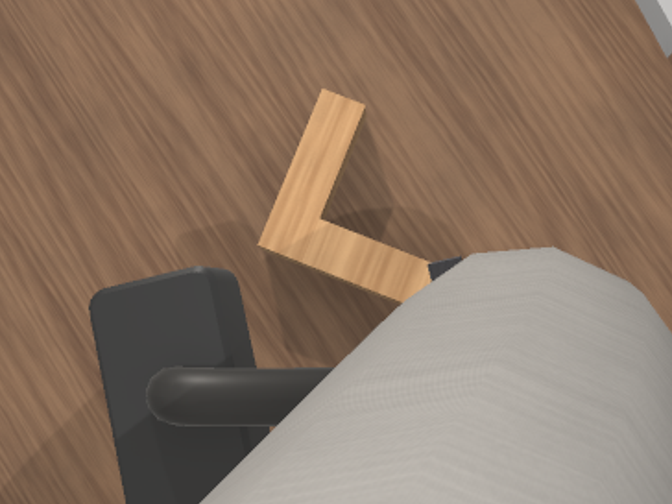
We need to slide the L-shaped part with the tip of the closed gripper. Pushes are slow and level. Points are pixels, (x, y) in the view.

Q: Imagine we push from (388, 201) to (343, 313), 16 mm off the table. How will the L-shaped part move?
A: It slides, and turns clockwise by about 35° (seen from above).
